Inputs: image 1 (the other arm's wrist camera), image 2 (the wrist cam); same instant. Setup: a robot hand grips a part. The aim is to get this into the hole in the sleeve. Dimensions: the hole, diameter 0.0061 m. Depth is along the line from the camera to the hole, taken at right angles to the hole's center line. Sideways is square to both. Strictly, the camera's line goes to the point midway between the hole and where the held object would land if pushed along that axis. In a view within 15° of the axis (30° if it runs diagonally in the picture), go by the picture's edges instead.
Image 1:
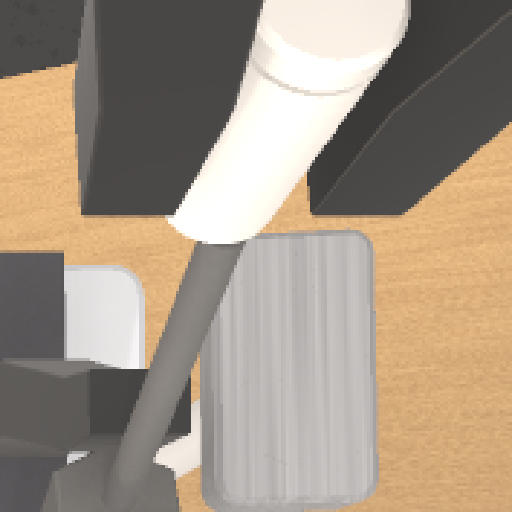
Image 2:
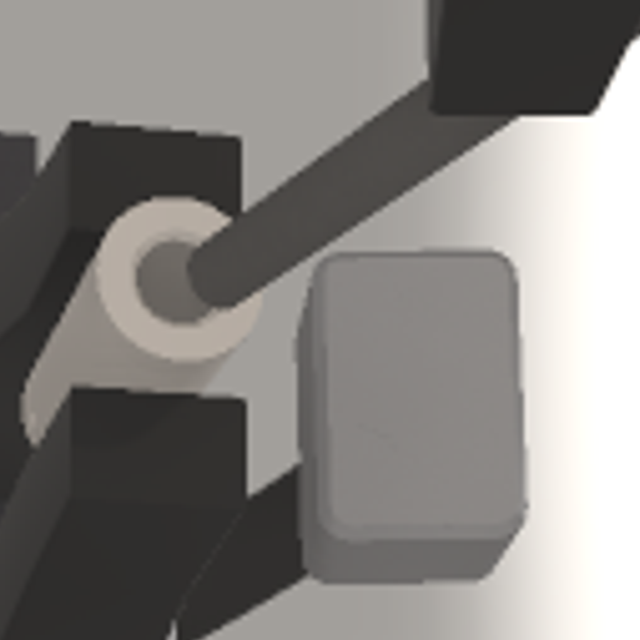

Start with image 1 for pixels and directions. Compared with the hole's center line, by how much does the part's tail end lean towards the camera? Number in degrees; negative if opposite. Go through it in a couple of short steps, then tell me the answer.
Tip at (224, 231)
50 mm back along its center line: (119, 497)
If it were straight, that would be at (107, 407)
The difference has a component of 75.7 px closer to the camera
At about 6.99 px/mm, that's 75.7 / 6.99 = 10.8 mm
Its tail end leans asin(10.8 / 50) = 12° that way, so its tip points farther from the camera
Answer: 12
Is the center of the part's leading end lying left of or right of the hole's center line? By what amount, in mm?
3.1 mm right
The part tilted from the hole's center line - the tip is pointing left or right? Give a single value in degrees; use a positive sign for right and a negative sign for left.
-9
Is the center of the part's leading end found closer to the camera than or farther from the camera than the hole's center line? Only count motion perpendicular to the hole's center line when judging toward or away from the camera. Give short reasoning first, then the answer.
Tip at (224, 231), hole at (215, 185)
Gap along the axis ≈ 9.2 mm
Pushed straight in, it lands at (256, 184)
Its miss has a component of 21.5 px farther from the camera
Scale that way ≈ 9.76 px/mm
Offset = 21.5 / 9.76 = 2.2 mm
Answer: farther
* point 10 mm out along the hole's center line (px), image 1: (184, 236)
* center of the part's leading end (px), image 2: (217, 275)
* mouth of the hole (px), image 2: (180, 278)
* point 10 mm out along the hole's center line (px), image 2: (221, 215)
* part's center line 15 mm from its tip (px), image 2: (352, 181)
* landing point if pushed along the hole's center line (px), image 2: (180, 330)
